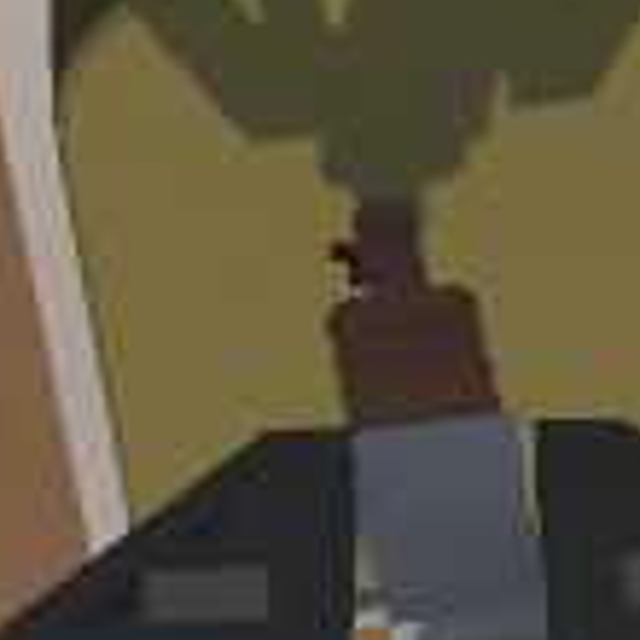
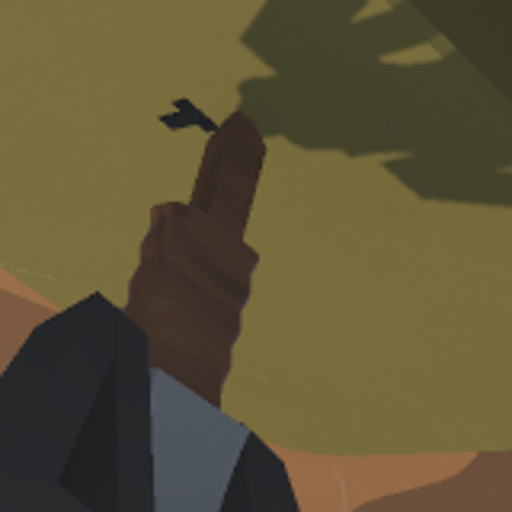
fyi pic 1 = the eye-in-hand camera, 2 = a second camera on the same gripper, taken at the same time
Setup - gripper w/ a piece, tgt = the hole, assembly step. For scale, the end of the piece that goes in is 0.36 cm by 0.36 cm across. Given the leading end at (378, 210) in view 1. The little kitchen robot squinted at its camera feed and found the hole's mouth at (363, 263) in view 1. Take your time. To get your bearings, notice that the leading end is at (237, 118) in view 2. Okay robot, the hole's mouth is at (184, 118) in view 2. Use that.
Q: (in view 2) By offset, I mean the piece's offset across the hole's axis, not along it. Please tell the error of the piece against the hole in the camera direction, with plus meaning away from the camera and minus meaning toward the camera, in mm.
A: -2.7 mm
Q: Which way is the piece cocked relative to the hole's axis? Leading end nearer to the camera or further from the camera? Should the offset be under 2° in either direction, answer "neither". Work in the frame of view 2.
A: neither
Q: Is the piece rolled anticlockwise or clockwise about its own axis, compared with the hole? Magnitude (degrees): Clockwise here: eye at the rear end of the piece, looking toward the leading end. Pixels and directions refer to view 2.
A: Can't tell exactly from this view: probably between 13° clockwise and 15° anticlockwise. I'd look again from closer, or from another side.
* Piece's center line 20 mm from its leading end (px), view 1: (429, 445)
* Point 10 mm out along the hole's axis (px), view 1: (380, 379)
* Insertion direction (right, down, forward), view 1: [-0.11, -0.74, 0.66]
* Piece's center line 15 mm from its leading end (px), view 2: (186, 303)
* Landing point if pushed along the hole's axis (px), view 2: (238, 116)
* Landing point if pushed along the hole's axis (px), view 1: (378, 208)
